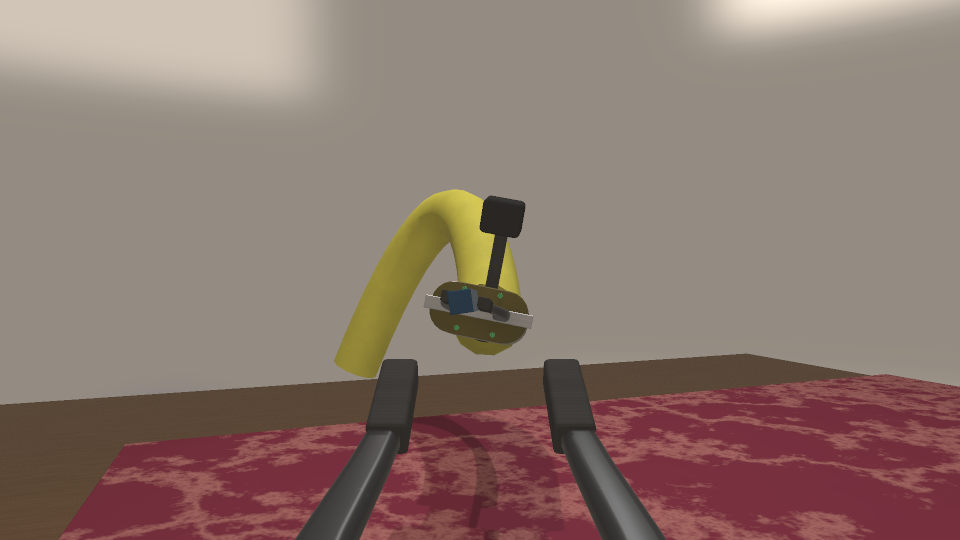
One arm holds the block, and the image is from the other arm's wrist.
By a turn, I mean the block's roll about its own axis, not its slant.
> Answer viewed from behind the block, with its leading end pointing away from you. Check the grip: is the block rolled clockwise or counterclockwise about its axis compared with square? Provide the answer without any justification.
Clockwise
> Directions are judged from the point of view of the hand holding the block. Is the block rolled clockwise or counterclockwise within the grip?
Clockwise
